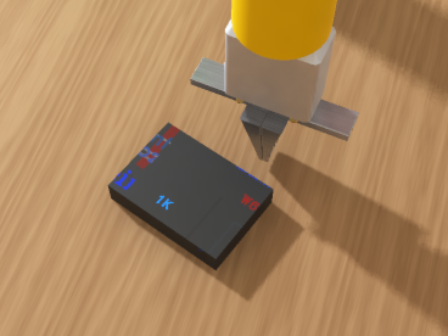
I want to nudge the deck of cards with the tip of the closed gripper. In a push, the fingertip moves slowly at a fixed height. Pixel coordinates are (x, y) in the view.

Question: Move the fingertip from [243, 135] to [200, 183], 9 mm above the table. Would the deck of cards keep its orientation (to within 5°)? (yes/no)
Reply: yes
